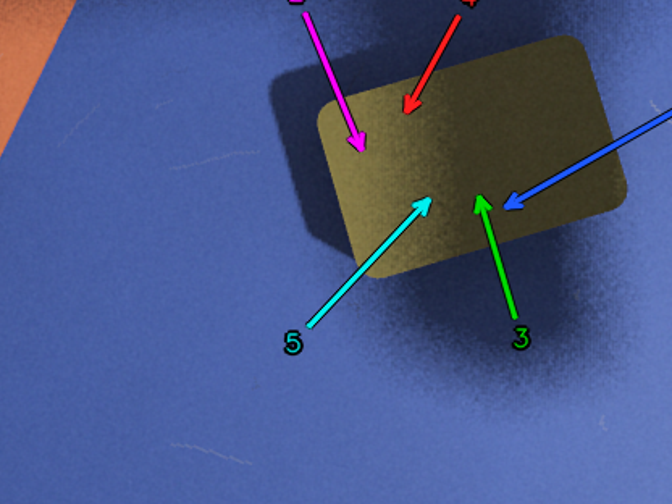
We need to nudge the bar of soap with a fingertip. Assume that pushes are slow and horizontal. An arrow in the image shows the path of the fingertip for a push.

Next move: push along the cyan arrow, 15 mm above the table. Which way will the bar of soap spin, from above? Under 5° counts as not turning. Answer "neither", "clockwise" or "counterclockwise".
neither
